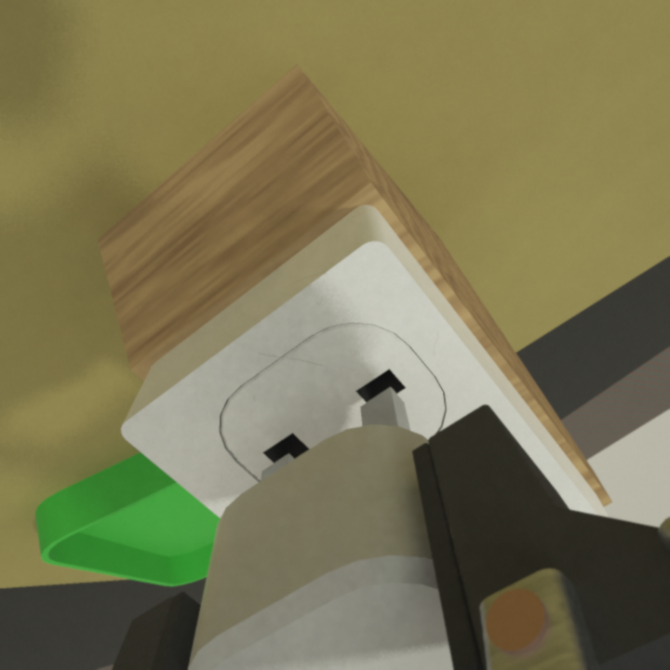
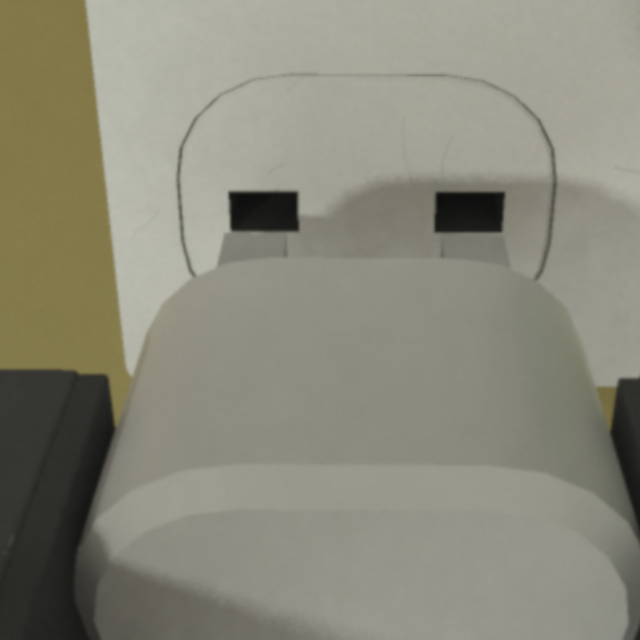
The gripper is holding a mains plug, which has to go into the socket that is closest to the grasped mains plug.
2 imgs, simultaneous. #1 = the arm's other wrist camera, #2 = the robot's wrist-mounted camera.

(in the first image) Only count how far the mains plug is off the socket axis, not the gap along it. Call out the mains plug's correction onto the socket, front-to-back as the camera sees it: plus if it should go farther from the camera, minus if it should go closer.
+0.9 mm

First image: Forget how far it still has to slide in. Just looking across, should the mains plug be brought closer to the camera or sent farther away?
farther away
